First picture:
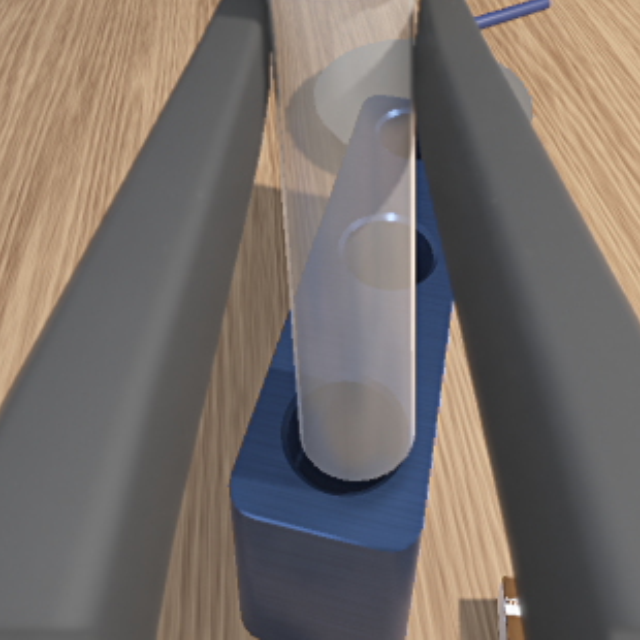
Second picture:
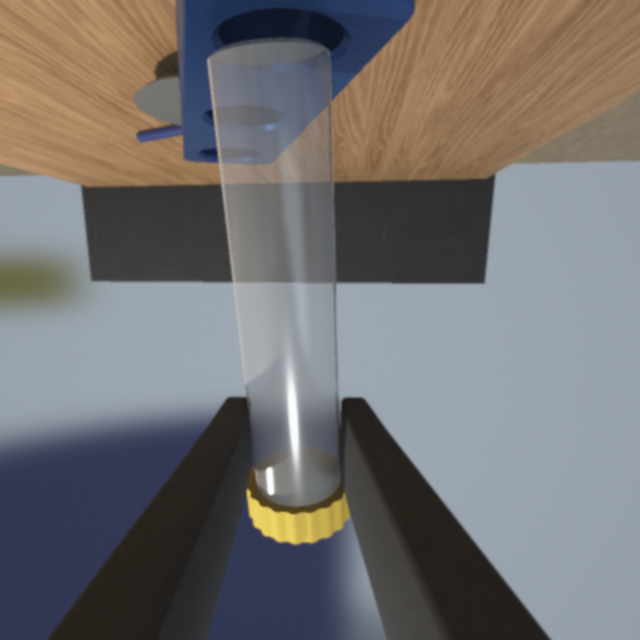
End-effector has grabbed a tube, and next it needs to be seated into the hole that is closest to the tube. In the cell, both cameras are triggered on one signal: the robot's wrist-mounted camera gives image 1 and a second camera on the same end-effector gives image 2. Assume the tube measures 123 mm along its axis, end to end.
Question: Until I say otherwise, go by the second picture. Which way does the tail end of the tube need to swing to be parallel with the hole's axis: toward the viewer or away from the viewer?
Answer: toward

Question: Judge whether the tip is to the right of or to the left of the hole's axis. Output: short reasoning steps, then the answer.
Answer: Tip at [268, 53], hole at [281, 44]
Gap along the axis ≈ 2.3 mm
Pushed straight in, it lands at [268, 40]
Its miss has a component of 13.2 px to the left
Scale that way ≈ 4.61 px/mm
Offset = 13.2 / 4.61 = 2.9 mm
Answer: left

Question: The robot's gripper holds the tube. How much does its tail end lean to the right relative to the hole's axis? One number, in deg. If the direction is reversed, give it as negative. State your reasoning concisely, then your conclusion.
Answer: Tip at [268, 53]
50 mm back along its center line: [284, 282]
If it were straight, that would be at [271, 287]
The difference has a component of 13.5 px to the right
At about 3.98 px/mm, that's 13.5 / 3.98 = 3.4 mm
Its tail end leans asin(3.4 / 50) = 4° that way, so its tip points to the left
Answer: 4

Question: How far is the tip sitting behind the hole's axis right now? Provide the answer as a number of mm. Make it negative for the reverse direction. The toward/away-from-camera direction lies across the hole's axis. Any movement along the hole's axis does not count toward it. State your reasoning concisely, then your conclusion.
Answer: The second picture: tip at [268, 53], hole at [281, 44]
The first picture: tip at [357, 431], hole at [345, 429]
Let g be the gap along the axis, d the offset away from the second picture's camera, and s the offset to the right in the second picture
s ≈ -2.9 mm
In the second picture it looks 1.5 mm out along the axis: 0.93 g + 0.37 d = 1.5
In the first picture it looks -0.2 mm out along the axis: 0.52 g + 0.85 d - 0.01 s = -0.2
Solving: g = 2.3 mm, d = -1.7 mm
Answer: -1.7

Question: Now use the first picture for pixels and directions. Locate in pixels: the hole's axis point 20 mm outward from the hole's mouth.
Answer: [347, 377]

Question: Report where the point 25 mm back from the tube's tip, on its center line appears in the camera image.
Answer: [354, 347]

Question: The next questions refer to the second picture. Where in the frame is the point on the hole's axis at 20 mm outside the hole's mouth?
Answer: [282, 144]

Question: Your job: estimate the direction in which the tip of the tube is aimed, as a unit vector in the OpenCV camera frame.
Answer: [-0.06, -0.91, -0.40]

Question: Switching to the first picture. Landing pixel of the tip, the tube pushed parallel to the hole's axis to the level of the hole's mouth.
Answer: [357, 437]
